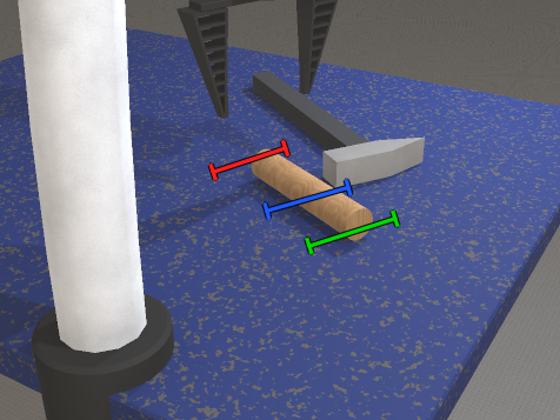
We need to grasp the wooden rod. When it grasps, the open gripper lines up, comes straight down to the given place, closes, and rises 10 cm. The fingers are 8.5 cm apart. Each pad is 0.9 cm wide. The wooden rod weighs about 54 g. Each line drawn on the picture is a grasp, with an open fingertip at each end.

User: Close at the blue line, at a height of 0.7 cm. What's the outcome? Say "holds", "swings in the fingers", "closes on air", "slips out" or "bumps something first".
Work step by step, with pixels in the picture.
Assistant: Open fingertips: [266, 210] and [348, 187]
Way in: clear.
The fingers overlap it by 2.1 cm from their tips.
Width at the pads: 2.8 cm
Once gripped, the pads press on it head-on.
Weight: about 54 g
Center of mass: [308, 191], 0.1 cm horizontally from the middle of where it's gripped
The pads can hold that.
Answer: holds
